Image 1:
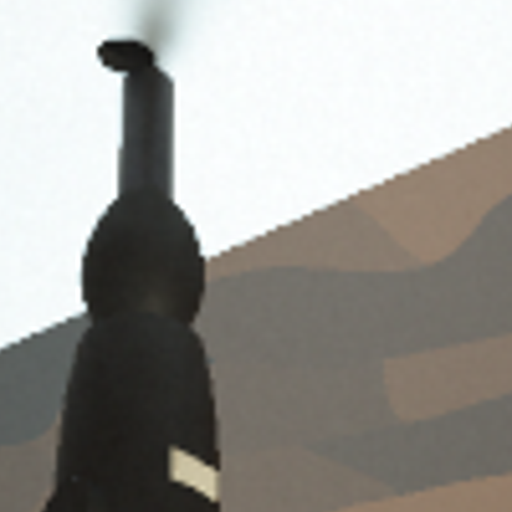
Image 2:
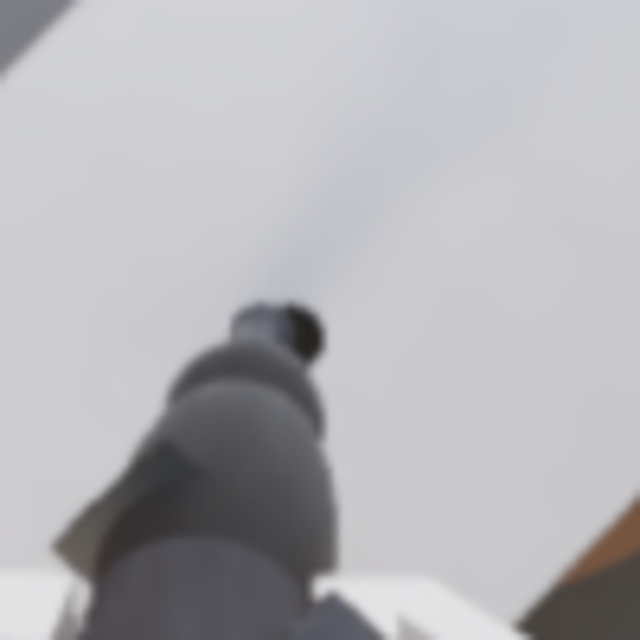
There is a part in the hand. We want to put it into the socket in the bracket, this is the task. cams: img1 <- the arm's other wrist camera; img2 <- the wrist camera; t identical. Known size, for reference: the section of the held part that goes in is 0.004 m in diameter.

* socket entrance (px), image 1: (126, 56)
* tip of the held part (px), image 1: (148, 84)
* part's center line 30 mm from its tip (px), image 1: (139, 414)
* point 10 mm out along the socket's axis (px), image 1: (104, 164)
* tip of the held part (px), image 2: (260, 333)
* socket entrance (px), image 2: (290, 339)
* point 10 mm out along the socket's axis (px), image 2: (307, 366)
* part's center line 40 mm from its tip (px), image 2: (214, 571)
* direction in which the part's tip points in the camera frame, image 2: [0.00, -0.12, 0.99]
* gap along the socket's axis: 1.8 mm
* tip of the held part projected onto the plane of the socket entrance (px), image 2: (258, 328)
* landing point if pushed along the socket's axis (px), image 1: (151, 65)
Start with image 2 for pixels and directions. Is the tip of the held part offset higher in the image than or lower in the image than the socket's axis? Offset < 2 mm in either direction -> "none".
none
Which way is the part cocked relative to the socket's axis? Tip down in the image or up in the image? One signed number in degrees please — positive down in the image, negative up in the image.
-6
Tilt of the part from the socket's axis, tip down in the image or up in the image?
up
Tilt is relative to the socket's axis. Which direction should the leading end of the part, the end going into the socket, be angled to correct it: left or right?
left
